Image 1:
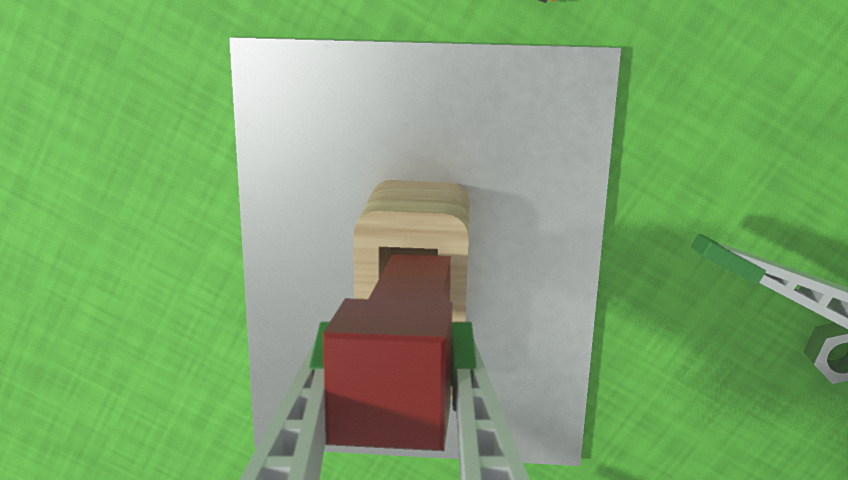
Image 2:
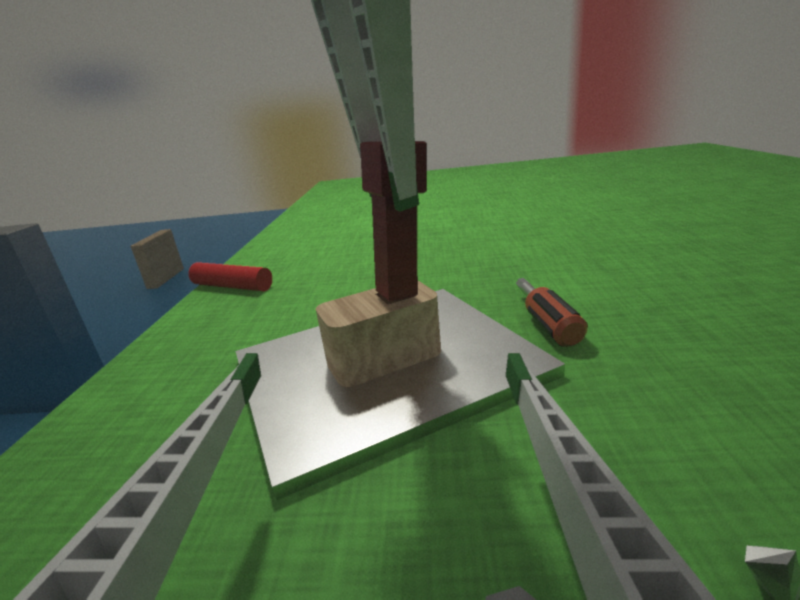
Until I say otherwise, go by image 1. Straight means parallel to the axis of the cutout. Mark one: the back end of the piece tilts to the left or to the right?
left
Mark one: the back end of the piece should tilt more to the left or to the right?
right
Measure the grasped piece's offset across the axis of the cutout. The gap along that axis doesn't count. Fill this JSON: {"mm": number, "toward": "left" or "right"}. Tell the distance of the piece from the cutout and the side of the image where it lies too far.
{"mm": 4.7, "toward": "right"}
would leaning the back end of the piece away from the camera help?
yes
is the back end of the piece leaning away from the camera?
no
